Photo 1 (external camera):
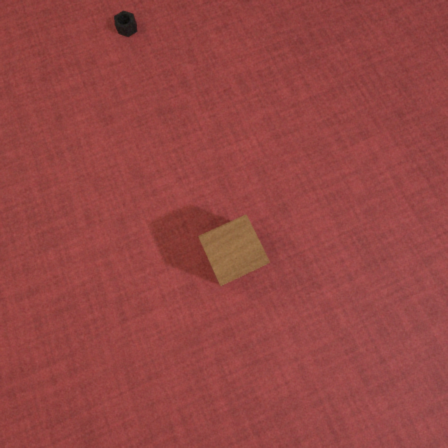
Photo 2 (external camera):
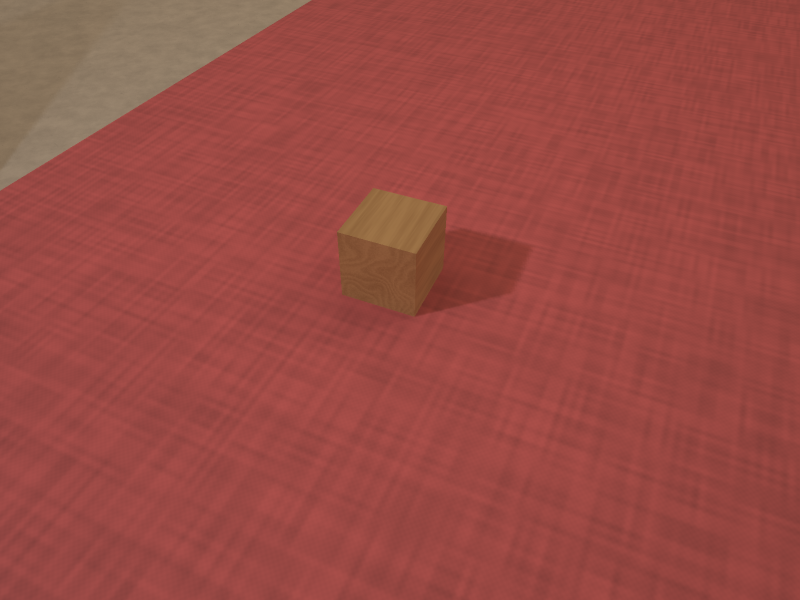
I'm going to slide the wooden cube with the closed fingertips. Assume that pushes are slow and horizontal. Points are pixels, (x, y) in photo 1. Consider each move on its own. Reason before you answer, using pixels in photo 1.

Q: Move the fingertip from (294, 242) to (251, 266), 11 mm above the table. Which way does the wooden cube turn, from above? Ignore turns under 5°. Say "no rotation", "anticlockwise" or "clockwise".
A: Center of mass: (233, 252)
Looking along the push, its line passes 13 mm left of the center of mass.
Pushing on the left turns it clockwise.
Answer: clockwise

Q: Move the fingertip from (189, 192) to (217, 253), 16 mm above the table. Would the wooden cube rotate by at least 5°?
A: Center of mass: (233, 252)
Looking along the push, its line passes 9 mm right of the center of mass.
Pushing on the right turns it counterclockwise.
Answer: Yes.
